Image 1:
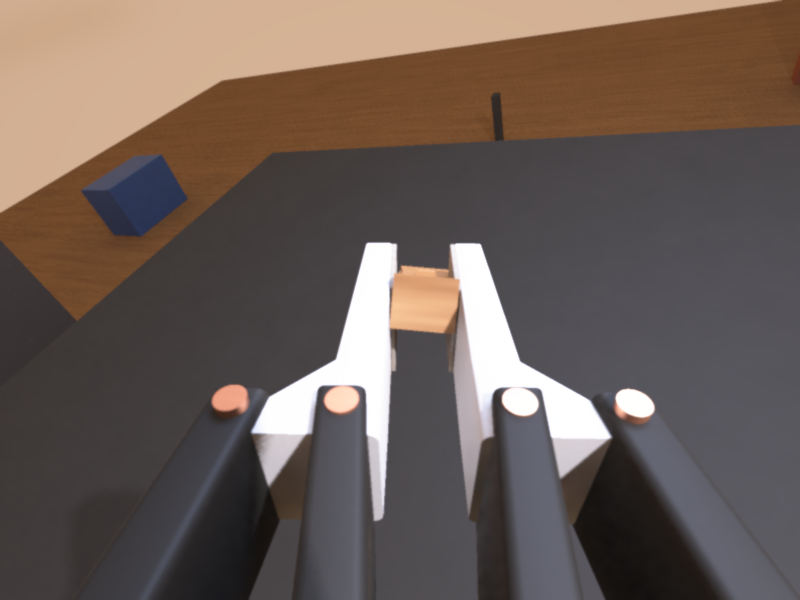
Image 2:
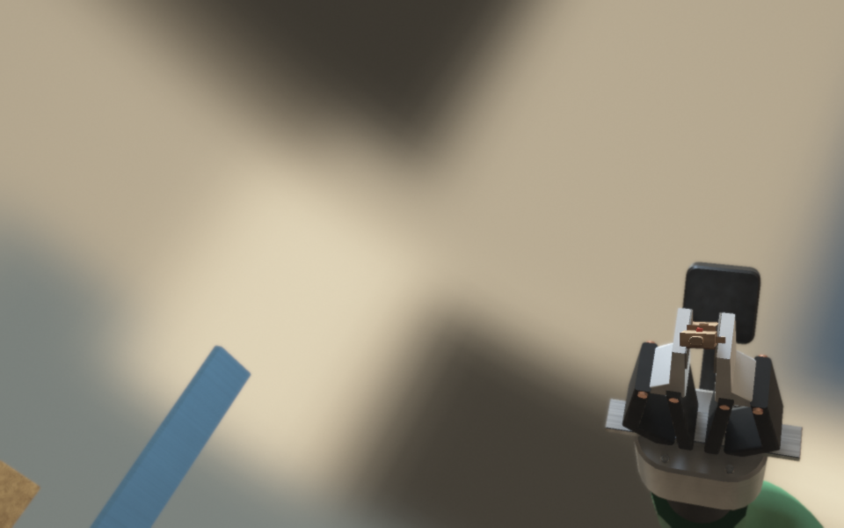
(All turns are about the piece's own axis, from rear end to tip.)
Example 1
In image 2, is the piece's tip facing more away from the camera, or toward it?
Toward
